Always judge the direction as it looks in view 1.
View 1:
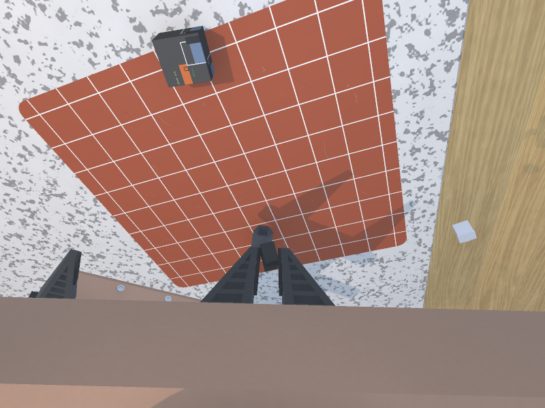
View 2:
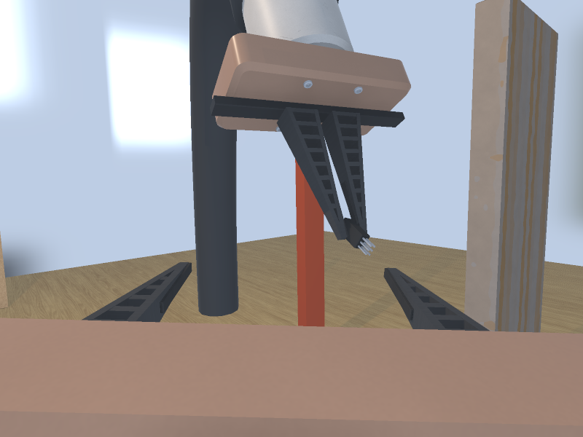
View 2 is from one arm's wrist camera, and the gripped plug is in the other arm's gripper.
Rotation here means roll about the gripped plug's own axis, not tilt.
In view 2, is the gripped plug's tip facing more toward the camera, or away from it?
toward
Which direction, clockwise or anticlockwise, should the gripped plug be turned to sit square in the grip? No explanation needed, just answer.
clockwise
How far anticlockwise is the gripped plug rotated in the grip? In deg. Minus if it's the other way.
16
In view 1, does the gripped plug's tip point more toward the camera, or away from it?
away
